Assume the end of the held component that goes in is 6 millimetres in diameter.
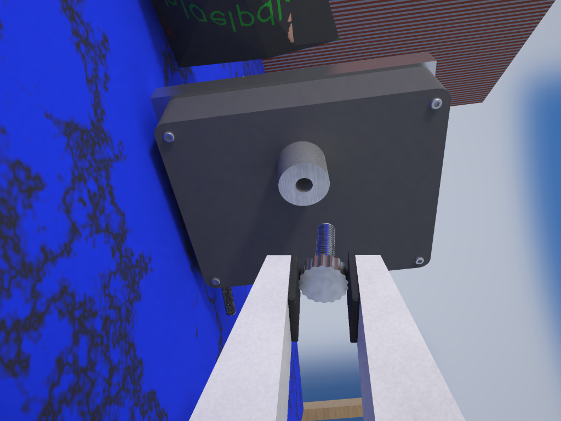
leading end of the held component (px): (326, 229)
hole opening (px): (304, 185)
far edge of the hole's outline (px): (305, 192)
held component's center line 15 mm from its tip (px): (324, 258)
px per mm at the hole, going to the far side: 2.2
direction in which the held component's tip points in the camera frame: [0.12, -0.55, 0.83]

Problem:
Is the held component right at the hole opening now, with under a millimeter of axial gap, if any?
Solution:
no
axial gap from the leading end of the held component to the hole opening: 2.05 cm
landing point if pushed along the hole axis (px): (320, 194)
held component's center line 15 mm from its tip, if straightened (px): (331, 261)

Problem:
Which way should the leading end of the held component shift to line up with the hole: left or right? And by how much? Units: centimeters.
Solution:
0.55 cm left

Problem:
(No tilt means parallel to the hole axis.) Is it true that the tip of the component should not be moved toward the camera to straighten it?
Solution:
No

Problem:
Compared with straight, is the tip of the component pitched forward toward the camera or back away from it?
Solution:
The tip is pitched back away from the camera.

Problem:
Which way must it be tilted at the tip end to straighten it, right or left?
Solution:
left

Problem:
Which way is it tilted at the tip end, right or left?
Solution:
right

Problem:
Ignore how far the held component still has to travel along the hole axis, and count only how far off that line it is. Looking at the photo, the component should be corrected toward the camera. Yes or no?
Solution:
Yes
